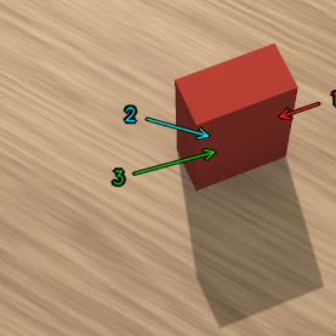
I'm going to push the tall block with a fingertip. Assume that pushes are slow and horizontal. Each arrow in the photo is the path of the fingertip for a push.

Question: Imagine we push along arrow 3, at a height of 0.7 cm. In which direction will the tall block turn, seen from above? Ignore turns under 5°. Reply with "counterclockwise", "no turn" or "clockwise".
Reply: no turn
